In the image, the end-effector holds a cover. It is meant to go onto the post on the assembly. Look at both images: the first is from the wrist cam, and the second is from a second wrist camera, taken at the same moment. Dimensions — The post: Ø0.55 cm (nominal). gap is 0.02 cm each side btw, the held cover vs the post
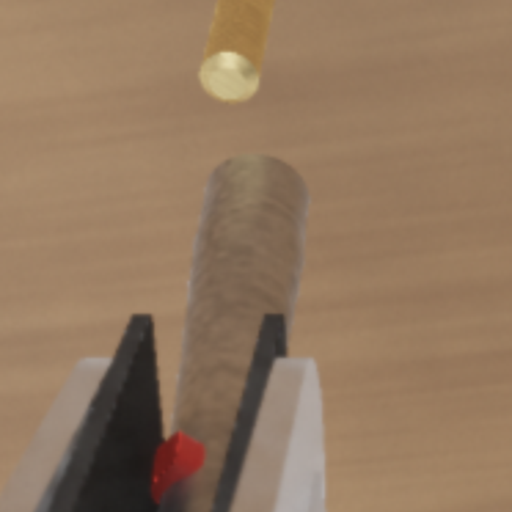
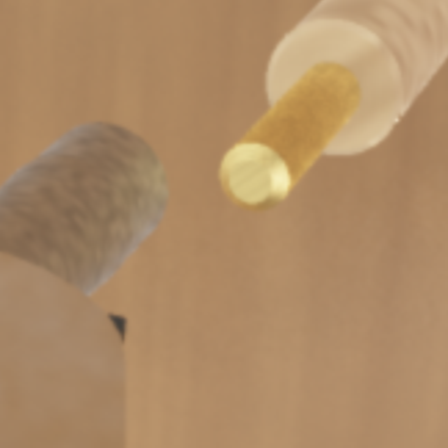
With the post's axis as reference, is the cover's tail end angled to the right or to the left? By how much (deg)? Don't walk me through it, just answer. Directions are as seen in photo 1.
1.3° right

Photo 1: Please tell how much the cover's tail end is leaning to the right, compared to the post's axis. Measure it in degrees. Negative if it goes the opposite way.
1.3

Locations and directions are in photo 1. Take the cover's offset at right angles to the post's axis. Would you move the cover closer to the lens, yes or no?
Yes

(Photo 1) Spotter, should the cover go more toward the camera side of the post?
Yes

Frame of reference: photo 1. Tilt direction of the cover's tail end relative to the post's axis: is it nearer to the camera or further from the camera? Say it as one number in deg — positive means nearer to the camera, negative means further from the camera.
-0.5

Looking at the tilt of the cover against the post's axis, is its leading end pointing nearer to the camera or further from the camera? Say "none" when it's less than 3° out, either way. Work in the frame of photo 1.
none

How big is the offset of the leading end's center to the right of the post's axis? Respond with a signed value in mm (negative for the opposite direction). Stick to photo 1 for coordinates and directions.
4.8

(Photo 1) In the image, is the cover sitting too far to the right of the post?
Yes
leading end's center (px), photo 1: (257, 194)
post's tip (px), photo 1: (227, 83)
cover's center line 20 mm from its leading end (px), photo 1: (237, 332)
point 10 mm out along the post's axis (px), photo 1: (214, 145)
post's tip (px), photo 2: (250, 181)
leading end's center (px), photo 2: (107, 183)
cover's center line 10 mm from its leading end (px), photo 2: (59, 228)
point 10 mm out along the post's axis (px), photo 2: (212, 224)
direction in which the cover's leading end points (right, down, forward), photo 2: [0.28, -0.40, 0.87]
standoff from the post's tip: 3.6 mm
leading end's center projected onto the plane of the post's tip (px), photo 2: (123, 169)
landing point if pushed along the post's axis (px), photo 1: (261, 172)
